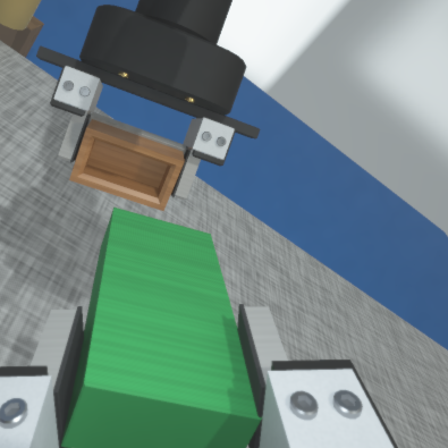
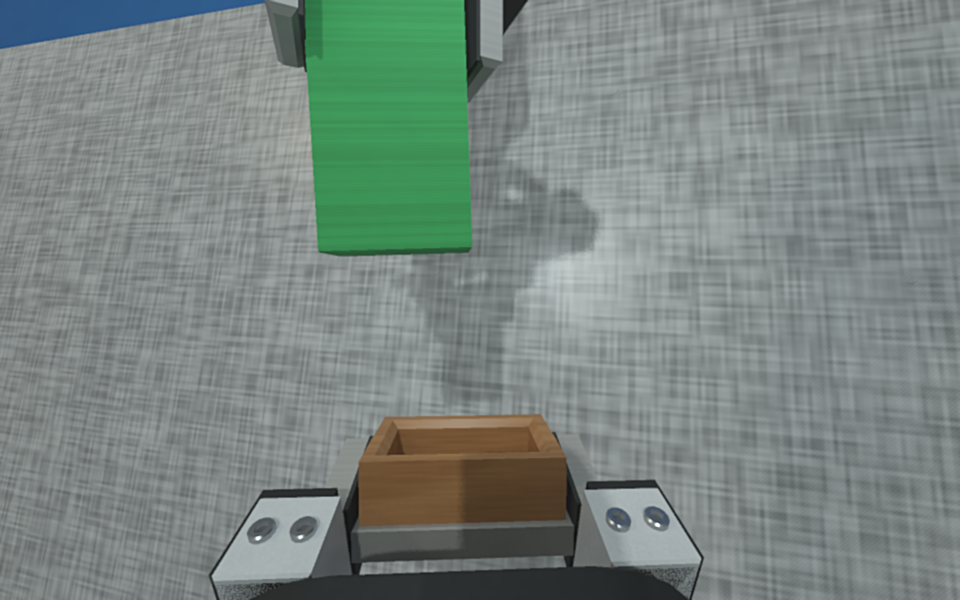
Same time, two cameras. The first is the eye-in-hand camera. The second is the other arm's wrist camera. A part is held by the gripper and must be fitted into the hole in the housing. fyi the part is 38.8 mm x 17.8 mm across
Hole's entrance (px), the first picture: (126, 171)
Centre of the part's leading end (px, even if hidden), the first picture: (155, 239)
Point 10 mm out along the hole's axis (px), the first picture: (124, 178)
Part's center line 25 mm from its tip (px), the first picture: (157, 279)
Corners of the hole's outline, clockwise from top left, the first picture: (93, 140), (171, 167), (157, 199), (82, 174)
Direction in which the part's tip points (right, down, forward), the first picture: [-0.08, -0.32, 0.95]
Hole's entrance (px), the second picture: (463, 434)
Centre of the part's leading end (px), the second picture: (401, 252)
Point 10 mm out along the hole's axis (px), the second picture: (463, 399)
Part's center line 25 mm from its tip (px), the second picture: (397, 161)
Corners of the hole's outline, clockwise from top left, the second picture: (398, 422), (528, 420), (541, 448), (384, 451)
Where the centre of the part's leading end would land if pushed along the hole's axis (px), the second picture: (403, 431)
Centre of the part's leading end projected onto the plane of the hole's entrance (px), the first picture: (157, 186)
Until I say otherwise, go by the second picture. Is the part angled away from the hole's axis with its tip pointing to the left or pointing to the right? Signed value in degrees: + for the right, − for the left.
+2.0
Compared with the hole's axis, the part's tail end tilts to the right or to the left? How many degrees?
2.0° left
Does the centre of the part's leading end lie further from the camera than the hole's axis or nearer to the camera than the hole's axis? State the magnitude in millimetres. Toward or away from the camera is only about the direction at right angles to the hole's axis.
3.9 mm further
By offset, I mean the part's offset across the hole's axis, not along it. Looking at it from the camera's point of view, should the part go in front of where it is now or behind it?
front
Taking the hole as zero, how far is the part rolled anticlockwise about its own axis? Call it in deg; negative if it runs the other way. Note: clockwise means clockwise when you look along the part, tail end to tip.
+1.8
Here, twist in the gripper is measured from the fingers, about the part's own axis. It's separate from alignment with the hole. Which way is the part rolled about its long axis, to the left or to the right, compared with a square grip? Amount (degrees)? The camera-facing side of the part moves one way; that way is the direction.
18.4° left
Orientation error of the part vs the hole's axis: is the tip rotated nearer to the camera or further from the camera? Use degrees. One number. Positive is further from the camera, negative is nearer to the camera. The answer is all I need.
+0.7
